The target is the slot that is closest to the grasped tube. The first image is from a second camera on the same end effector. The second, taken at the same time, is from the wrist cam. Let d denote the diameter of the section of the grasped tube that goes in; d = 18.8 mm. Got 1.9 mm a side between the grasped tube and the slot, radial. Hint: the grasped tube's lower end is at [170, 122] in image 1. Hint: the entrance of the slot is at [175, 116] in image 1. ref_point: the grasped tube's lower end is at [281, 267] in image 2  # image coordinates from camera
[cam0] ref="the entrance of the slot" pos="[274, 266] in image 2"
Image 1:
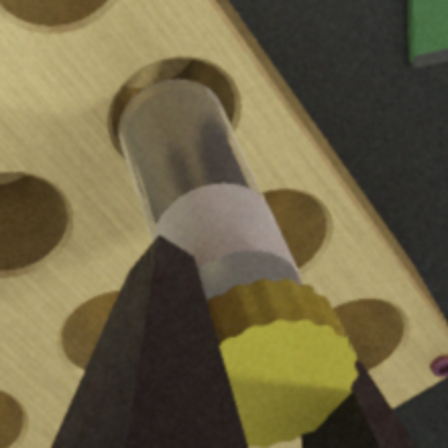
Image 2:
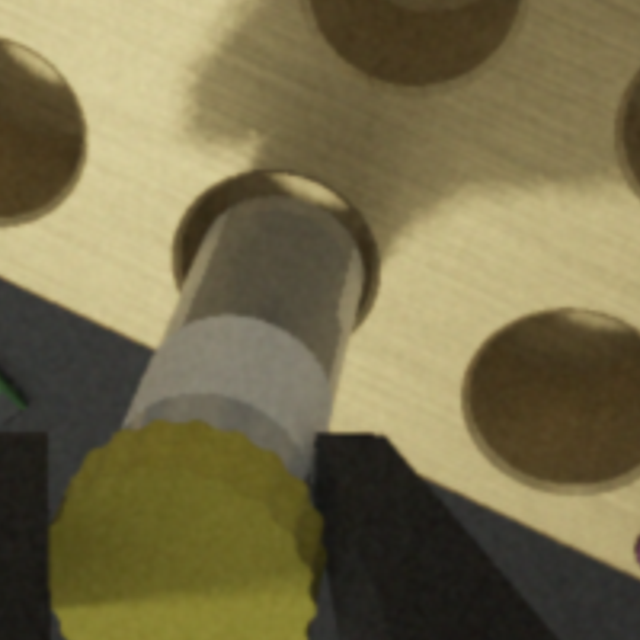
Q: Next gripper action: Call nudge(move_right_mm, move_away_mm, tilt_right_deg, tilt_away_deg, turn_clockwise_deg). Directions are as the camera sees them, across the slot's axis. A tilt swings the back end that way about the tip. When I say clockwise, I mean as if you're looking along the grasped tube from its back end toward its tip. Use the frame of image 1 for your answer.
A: nudge(1.2, 0.4, 0, 0, 0)
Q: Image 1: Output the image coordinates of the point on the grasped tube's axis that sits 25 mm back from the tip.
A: [203, 208]
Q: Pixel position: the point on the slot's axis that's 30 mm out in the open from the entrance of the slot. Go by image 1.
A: [216, 220]
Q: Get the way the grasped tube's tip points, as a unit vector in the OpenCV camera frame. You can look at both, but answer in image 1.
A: [-0.20, -0.54, 0.82]
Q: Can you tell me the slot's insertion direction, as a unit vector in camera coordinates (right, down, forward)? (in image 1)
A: [-0.20, -0.54, 0.82]
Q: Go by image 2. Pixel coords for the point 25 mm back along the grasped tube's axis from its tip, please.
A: [247, 370]
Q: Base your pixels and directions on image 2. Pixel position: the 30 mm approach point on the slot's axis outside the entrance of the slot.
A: [232, 391]
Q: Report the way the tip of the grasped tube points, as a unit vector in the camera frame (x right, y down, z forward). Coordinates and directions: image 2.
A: [0.26, -0.37, 0.89]
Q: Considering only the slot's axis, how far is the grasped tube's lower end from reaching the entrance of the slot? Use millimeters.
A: 2 mm
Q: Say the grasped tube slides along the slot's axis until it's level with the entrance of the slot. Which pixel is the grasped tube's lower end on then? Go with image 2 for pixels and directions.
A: [283, 261]
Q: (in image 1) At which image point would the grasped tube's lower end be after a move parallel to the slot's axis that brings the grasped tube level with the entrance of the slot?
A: [168, 117]
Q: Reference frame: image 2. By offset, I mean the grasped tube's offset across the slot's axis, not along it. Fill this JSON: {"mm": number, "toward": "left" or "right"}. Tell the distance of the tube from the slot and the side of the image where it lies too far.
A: {"mm": 1, "toward": "right"}
